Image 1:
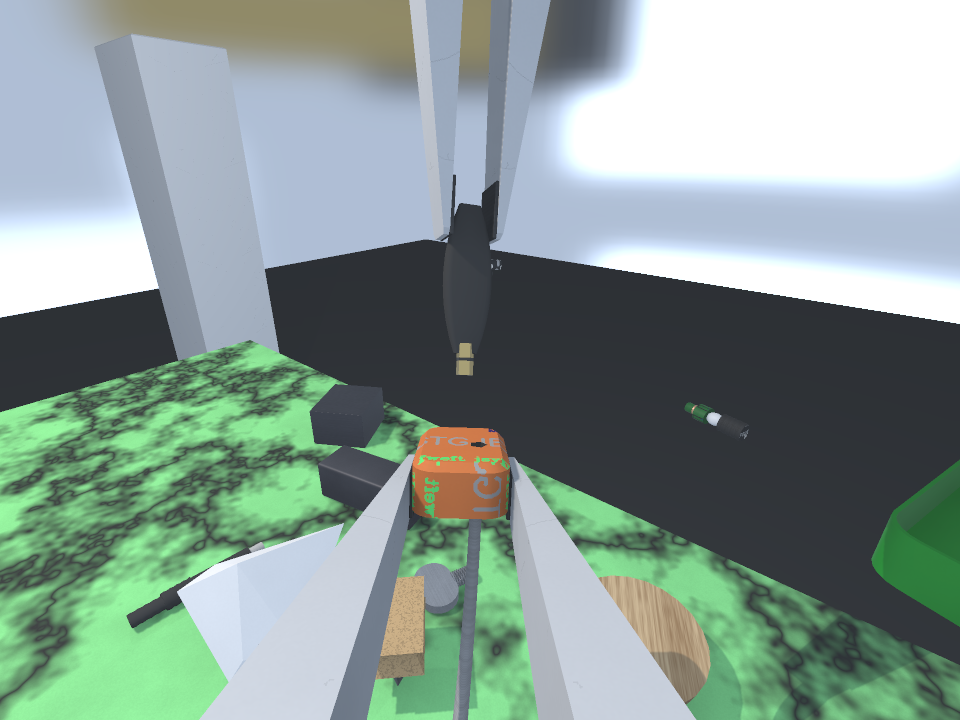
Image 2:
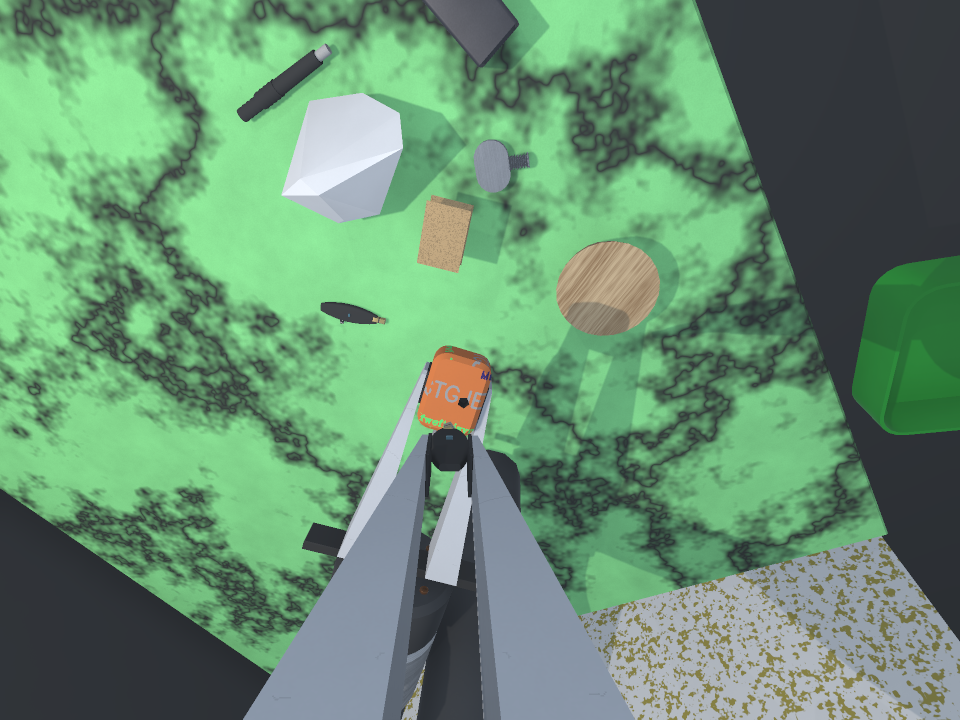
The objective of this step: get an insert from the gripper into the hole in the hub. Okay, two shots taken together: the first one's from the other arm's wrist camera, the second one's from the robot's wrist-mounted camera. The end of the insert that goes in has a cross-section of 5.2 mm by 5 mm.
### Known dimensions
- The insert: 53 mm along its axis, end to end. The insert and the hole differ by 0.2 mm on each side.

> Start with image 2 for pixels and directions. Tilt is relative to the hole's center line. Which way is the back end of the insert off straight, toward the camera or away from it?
Toward the camera, by 11°.

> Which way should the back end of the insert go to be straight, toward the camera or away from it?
Away from the camera, by 11°.

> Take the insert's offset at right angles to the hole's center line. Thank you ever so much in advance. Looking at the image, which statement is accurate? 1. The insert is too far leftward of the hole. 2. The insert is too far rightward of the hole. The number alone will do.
1

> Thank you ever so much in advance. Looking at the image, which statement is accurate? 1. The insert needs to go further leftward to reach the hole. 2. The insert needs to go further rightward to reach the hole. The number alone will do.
2

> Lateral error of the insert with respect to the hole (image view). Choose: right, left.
Left

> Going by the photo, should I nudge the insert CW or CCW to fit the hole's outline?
Nudge it 15° CW.

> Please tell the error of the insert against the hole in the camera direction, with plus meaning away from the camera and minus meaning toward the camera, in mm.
+2.6 mm

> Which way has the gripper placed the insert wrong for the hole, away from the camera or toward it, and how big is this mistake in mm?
Away from the camera, 2.6 mm.

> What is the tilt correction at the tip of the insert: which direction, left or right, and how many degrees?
Right, 2°
